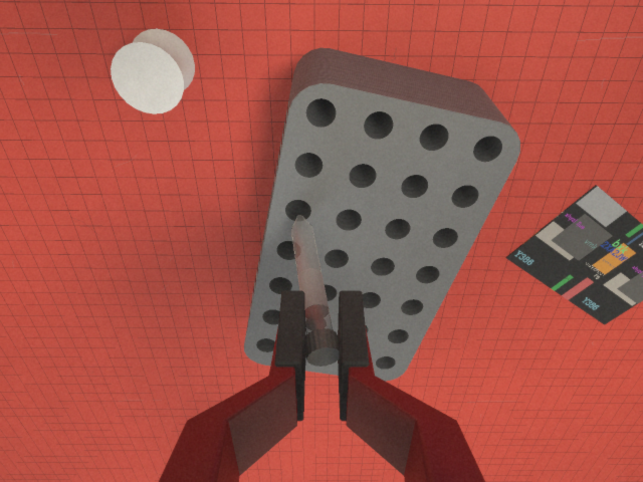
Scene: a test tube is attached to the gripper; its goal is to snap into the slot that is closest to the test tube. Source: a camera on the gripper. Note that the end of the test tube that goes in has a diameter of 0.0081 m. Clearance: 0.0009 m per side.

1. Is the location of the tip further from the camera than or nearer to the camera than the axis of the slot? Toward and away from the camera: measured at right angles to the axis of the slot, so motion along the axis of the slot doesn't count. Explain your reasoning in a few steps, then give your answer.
Tip at (299, 216), slot at (298, 210)
Gap along the axis ≈ 1.4 mm
Pushed straight in, it lands at (299, 214)
Its miss has a component of 3.8 px further from the camera
Scale that way ≈ 2.18 px/mm
Offset = 3.8 / 2.18 = 1.7 mm
Answer: further
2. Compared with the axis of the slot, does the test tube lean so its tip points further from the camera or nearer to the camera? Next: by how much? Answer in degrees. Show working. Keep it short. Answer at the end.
Tip at (299, 216)
50 mm back along its center line: (318, 325)
If it were straight, that would be at (293, 311)
The difference has a component of 14.6 px further from the camera
At about 2.32 px/mm, that's 14.6 / 2.32 = 6.3 mm
Its rear end leans asin(6.3 / 50) = 7° that way, so its tip points nearer to the camera
Answer: nearer, 7°
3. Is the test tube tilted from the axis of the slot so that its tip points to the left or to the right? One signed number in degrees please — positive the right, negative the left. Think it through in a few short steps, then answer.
Tip at (299, 216)
50 mm back along its center line: (318, 325)
If it were straight, that would be at (293, 311)
The difference has a component of 26.2 px to the right
At about 3.32 px/mm, that's 26.2 / 3.32 = 7.9 mm
Its rear end leans asin(7.9 / 50) = 9° that way, so its tip points to the left
Answer: -9
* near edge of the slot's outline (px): (299, 199)
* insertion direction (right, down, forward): [0.00, -0.60, 0.80]
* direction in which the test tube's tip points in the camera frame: [-0.15, -0.70, 0.70]
